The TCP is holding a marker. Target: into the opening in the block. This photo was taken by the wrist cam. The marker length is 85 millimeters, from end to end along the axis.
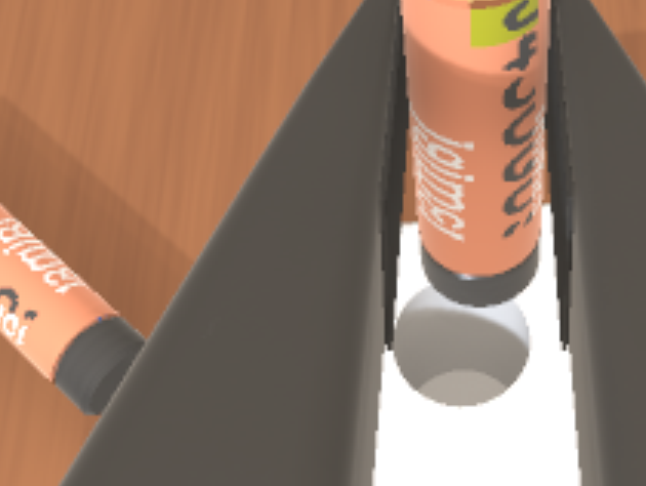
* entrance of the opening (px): x=461, y=340
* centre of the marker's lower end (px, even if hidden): x=480, y=258
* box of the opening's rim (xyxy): [392, 277, 530, 406]
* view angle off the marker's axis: 31°
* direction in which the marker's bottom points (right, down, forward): [0.01, 0.65, 0.76]
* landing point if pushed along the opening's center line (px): x=480, y=339
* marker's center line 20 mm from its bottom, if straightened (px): x=480, y=180

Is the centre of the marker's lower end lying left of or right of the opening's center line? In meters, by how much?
0.0026 m right

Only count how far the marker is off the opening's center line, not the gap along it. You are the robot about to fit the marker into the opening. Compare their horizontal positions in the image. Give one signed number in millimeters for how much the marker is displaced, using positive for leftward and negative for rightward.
-2.6 mm

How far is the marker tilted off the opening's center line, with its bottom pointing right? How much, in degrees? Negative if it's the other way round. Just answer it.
1

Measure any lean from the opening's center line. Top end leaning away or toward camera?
away

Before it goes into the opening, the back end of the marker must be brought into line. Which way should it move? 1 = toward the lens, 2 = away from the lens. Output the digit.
1
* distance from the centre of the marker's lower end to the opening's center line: 0.0026 m
